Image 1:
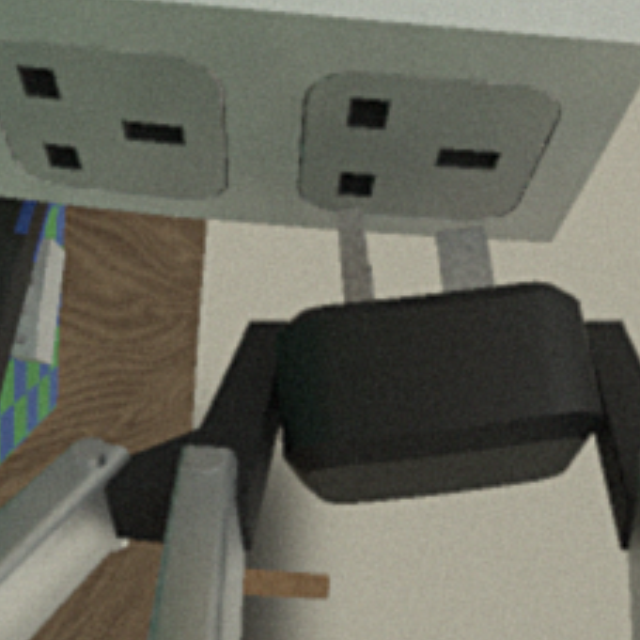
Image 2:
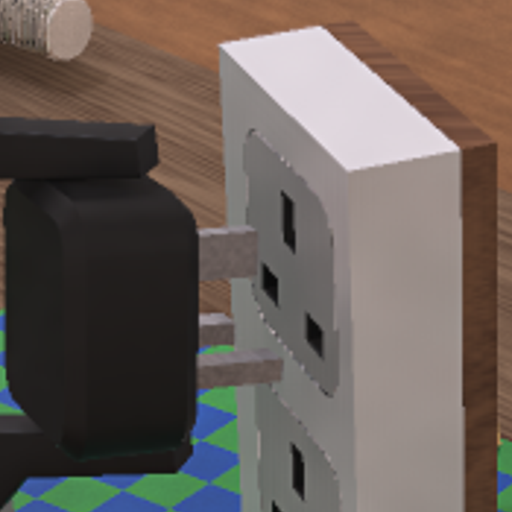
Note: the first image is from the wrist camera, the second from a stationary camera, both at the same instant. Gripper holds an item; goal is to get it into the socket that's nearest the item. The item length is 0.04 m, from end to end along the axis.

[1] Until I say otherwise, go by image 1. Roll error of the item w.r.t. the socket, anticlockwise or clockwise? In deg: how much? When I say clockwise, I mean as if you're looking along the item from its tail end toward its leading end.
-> anticlockwise, 9 deg
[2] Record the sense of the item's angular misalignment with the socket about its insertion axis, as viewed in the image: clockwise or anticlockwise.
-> anticlockwise
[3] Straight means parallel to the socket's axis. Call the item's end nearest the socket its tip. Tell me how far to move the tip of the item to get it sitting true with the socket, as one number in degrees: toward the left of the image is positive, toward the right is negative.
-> -7°
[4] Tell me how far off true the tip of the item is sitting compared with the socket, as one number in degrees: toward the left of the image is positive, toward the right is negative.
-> 7°
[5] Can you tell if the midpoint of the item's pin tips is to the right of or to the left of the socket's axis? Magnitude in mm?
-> left, 1.1 mm
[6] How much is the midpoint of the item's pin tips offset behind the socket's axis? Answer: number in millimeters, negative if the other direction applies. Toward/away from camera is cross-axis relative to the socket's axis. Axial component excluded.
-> 9.1
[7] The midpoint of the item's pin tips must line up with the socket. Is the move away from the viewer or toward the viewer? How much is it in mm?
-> toward, 9.1 mm
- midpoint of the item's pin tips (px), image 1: x=414, y=237
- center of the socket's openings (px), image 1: x=421, y=156
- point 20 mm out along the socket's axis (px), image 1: x=421, y=271
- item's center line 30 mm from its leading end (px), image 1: x=437, y=416
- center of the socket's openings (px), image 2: x=290, y=261
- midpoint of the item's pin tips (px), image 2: x=254, y=292
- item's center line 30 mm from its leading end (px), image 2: x=87, y=308
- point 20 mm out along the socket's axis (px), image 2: x=181, y=282
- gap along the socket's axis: 10.0 mm
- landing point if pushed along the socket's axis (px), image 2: x=309, y=281
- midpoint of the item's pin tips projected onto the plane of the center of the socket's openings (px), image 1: x=414, y=184
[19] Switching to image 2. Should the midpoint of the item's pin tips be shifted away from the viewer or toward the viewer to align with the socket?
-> away
